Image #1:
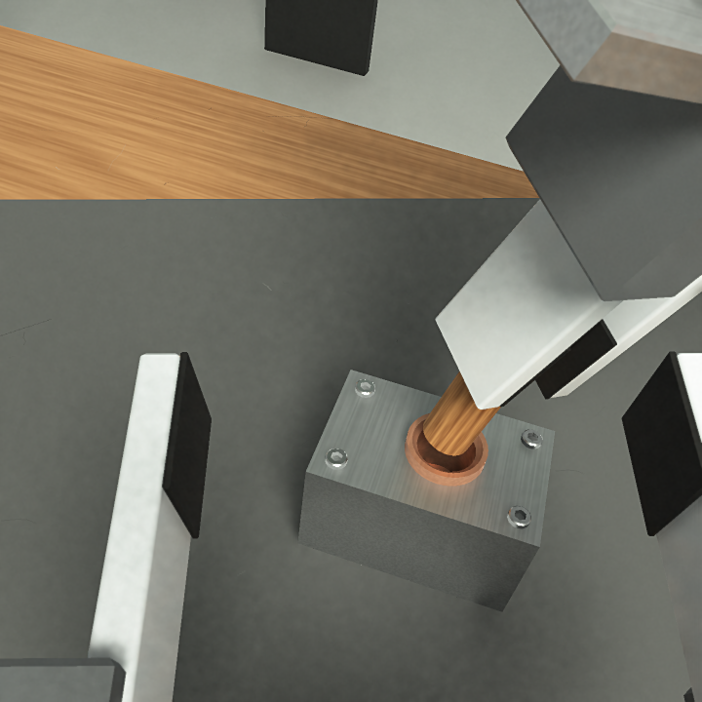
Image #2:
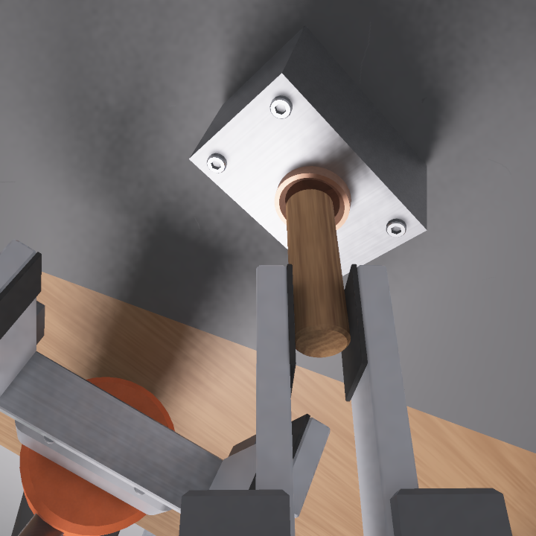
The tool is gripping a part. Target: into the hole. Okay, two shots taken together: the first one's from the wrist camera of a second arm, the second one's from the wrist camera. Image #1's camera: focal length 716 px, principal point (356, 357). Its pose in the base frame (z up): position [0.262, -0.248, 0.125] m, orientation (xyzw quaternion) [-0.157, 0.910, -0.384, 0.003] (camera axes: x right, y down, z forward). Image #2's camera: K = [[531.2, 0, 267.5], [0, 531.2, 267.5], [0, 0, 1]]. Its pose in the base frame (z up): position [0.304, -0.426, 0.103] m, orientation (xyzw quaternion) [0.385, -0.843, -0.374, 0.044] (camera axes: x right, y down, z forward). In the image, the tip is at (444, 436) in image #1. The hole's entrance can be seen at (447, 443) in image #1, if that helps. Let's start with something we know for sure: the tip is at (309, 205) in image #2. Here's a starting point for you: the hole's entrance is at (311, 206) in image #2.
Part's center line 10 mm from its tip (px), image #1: (464, 410)
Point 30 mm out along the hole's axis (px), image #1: (477, 354)
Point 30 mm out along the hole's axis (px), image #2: (289, 286)
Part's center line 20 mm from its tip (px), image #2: (314, 264)
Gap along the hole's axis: 1.4 mm
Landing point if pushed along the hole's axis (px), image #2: (310, 202)
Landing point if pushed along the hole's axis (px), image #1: (443, 440)

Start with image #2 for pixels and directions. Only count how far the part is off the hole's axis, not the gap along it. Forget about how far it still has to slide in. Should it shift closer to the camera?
No

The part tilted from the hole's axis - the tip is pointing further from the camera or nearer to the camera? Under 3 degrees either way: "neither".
Nearer

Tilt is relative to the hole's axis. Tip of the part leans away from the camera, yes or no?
No

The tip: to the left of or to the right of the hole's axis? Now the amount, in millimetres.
0.6 mm left

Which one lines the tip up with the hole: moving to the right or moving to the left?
Right

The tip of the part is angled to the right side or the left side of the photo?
It is angled to the left side.
